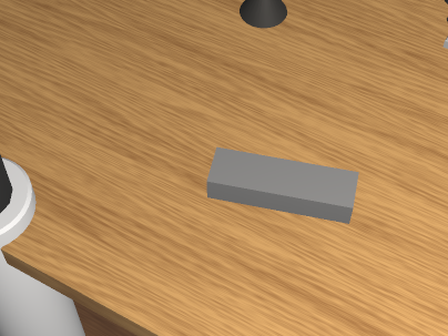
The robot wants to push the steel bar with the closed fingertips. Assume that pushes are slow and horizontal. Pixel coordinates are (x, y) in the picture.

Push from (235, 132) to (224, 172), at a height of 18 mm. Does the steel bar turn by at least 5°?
Yes.
